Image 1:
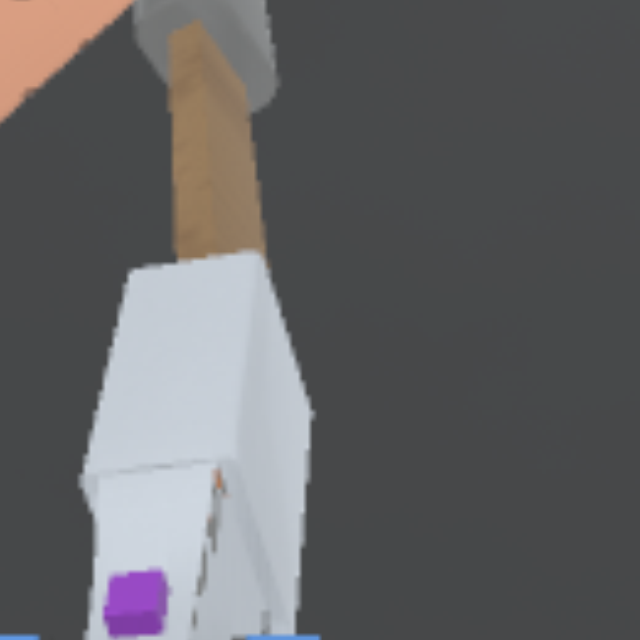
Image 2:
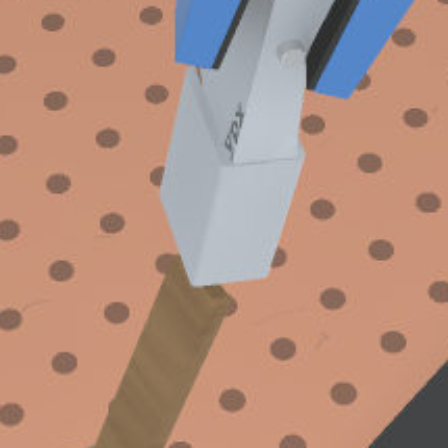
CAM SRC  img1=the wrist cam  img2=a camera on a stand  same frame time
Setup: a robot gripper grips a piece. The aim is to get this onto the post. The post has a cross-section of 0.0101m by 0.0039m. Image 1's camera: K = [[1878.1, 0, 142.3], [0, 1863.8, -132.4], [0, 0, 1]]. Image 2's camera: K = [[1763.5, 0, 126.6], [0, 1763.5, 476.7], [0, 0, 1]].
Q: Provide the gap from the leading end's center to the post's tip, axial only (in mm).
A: 6.7 mm
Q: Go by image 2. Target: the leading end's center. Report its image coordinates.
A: [212, 235]
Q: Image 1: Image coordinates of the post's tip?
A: [227, 311]
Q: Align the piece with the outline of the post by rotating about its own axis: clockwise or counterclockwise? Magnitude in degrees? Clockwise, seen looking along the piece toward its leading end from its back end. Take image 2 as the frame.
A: Counterclockwise, 16.8°
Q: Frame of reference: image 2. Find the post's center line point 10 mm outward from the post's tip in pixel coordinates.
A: [225, 226]
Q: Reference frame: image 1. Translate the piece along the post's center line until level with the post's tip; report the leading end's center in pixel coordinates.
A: [218, 299]
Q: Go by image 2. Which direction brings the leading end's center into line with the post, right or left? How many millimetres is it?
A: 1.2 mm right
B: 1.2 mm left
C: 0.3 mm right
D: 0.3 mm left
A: A
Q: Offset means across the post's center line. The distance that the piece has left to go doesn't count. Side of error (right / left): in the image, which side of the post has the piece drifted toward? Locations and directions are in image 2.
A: Left
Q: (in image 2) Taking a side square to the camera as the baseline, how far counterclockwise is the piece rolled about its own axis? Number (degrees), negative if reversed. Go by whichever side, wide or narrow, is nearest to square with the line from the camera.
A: 27.6
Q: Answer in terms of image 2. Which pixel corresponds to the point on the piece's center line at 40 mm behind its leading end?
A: [269, 18]
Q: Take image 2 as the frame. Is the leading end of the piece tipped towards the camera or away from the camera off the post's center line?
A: Away
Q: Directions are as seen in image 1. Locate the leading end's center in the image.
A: [221, 343]
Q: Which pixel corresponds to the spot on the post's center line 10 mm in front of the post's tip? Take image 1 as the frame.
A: [232, 380]
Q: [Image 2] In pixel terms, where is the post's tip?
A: [203, 275]
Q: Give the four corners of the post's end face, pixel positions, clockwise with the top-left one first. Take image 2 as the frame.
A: [175, 254], [195, 248], [232, 296], [212, 303]
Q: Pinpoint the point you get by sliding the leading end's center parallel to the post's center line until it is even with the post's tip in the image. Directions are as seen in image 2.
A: [198, 267]
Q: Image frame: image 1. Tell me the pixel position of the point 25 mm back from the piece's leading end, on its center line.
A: [187, 569]
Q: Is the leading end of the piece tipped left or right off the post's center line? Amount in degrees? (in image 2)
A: Right, 5.8°
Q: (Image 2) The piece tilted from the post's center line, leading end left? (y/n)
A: No
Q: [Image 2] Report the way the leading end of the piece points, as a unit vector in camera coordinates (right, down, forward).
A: [-0.13, 0.53, 0.83]
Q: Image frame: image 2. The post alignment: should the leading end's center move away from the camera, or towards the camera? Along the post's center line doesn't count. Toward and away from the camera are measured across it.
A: Towards
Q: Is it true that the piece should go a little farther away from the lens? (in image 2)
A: No
